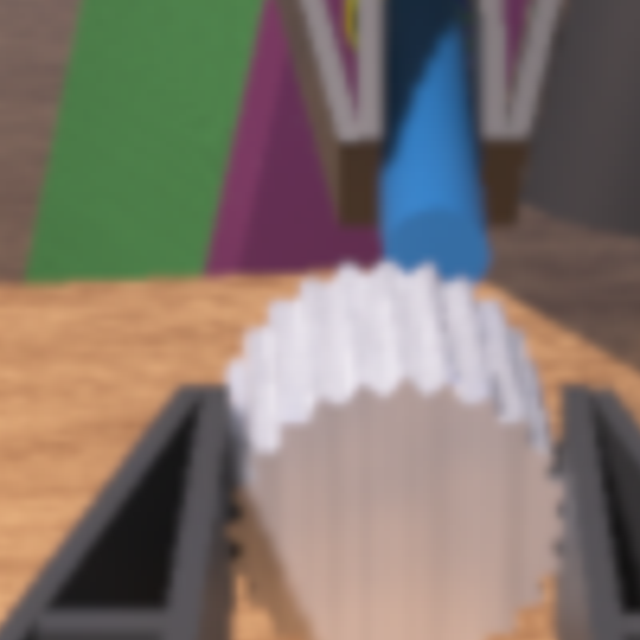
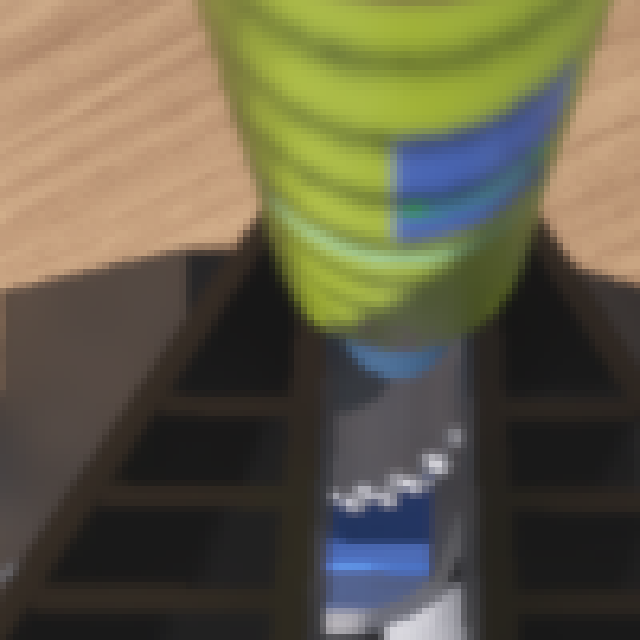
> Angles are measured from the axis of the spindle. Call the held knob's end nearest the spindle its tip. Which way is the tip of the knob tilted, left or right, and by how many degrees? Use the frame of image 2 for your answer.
Left, 3 degrees

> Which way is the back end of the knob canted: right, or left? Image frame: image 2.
It's canted right.

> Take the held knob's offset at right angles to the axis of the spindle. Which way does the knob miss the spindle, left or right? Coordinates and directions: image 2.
left

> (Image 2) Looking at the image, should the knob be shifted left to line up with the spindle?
No
